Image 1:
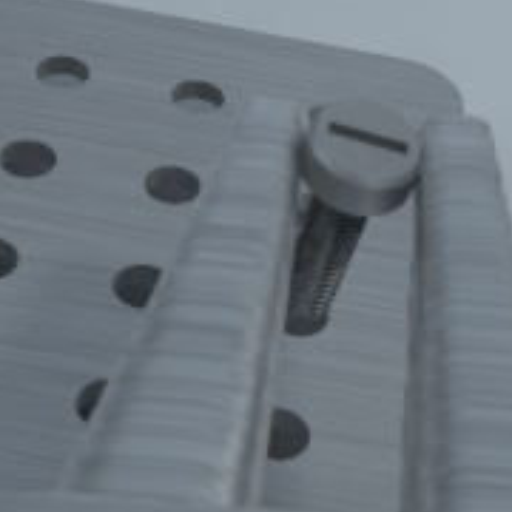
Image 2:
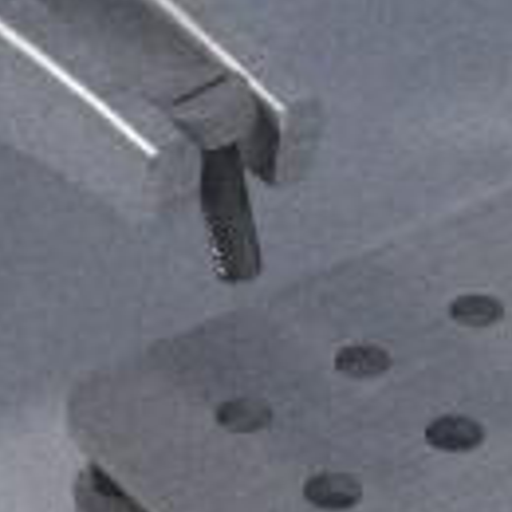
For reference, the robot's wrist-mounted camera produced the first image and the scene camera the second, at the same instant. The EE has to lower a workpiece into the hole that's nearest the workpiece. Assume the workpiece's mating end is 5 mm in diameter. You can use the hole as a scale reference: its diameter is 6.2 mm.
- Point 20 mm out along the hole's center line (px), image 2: (240, 256)
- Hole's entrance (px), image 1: (277, 433)
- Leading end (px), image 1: (304, 297)
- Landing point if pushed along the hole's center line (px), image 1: (277, 434)
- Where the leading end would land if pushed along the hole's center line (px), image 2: (243, 414)
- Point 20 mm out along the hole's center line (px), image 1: (307, 281)
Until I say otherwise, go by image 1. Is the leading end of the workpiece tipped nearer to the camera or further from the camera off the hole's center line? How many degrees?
Further, 6 deg
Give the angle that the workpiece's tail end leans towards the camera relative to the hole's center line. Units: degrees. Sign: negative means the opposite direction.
6
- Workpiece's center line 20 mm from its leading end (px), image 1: (366, 144)
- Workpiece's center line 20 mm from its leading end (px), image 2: (202, 96)
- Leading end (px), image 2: (240, 271)
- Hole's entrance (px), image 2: (243, 415)
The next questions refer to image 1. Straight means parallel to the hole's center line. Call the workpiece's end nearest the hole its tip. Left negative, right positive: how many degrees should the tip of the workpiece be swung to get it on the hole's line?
7°
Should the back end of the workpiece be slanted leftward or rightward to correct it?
It should be slanted leftward.
